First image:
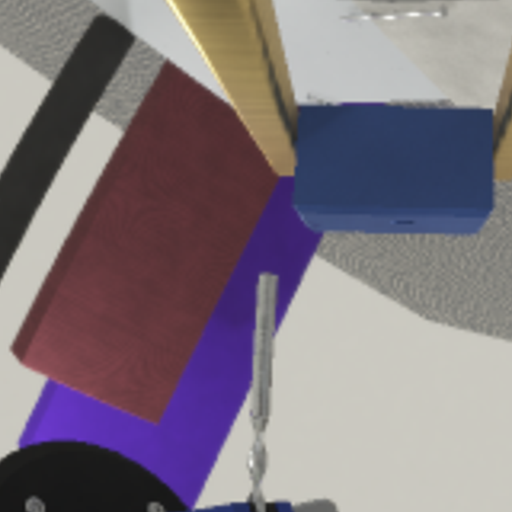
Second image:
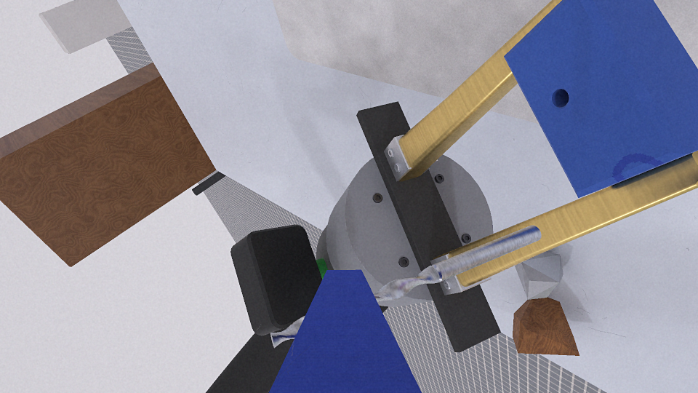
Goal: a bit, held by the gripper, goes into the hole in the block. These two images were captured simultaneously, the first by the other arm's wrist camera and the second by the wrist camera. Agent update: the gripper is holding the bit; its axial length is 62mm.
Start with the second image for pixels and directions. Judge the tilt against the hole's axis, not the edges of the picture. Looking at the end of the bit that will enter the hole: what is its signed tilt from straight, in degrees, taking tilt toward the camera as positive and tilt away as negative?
4°

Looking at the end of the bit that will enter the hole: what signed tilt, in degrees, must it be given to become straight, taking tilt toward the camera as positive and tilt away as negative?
-4°

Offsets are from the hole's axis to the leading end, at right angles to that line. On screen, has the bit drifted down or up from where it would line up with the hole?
Down

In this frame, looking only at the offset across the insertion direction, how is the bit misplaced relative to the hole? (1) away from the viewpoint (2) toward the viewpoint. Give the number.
1

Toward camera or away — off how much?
6.6 mm away from the camera.
